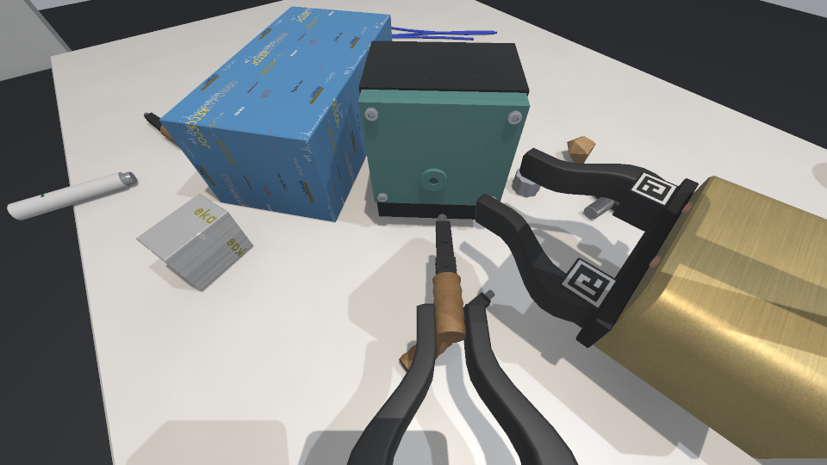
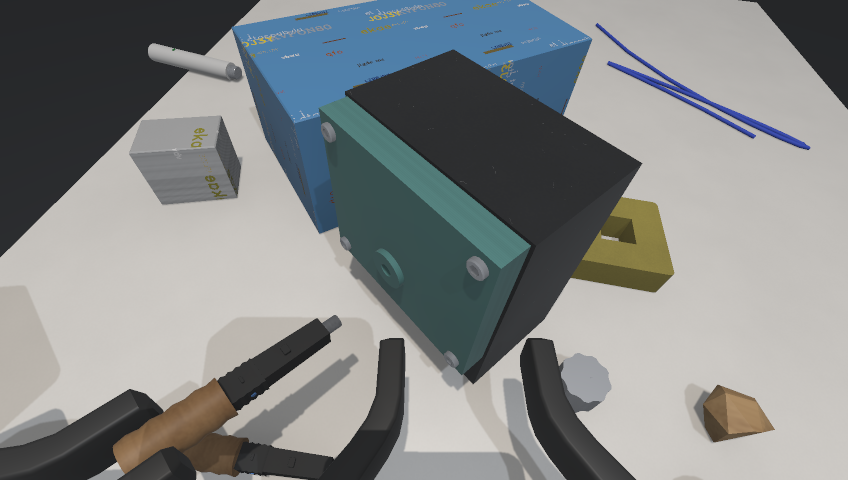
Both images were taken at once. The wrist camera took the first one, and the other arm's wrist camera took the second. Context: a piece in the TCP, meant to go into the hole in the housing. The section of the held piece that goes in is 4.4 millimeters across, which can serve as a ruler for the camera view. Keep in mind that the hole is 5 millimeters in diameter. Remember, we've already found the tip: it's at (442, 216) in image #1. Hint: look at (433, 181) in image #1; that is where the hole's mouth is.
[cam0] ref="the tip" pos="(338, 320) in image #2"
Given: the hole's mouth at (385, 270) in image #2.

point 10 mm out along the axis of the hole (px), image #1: (433, 194)
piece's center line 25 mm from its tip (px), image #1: (444, 256)
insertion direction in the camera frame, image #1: [0.04, -0.80, 0.60]
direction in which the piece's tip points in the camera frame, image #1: [0.00, -0.75, 0.66]
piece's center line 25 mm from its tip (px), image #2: (268, 367)
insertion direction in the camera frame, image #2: [0.76, -0.49, 0.44]
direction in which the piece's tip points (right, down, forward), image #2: [0.72, -0.46, 0.52]
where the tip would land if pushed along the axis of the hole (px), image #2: (394, 282)
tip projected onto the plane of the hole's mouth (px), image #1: (442, 184)
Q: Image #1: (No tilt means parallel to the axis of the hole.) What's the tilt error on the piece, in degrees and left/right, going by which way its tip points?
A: 3° left
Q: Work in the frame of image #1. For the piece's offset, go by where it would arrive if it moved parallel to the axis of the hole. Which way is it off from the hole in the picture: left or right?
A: Right
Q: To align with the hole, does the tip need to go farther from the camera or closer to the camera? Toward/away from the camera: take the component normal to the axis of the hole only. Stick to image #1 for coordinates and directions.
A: closer
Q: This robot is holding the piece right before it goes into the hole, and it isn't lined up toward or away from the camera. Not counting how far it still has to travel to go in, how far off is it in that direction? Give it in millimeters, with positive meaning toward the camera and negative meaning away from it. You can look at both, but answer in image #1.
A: -2.2 mm
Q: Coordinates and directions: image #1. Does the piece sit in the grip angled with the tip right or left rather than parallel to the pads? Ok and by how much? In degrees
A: 0°
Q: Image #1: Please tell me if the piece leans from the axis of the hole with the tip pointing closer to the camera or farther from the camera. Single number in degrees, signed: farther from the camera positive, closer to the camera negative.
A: 4
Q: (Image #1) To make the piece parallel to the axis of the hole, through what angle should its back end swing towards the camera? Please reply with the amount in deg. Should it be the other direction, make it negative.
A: -4
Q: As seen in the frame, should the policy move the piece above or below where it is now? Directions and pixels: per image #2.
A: Above
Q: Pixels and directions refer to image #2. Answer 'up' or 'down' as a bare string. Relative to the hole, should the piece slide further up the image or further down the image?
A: up
